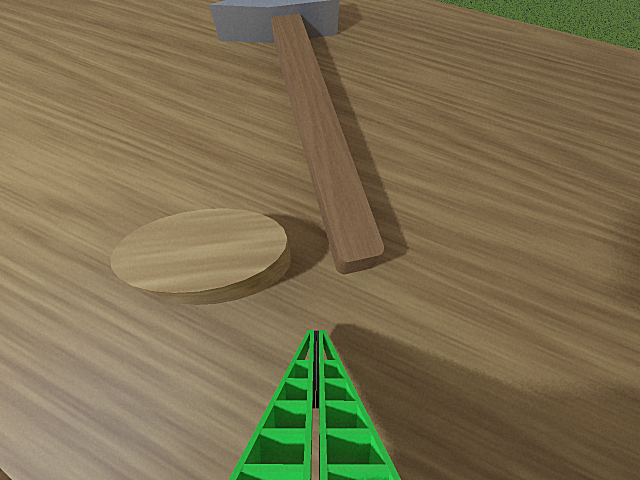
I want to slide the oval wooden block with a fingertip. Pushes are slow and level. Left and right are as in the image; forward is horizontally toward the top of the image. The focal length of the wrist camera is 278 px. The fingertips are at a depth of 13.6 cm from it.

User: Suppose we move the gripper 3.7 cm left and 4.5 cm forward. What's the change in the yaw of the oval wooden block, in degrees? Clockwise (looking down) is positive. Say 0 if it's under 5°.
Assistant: -18
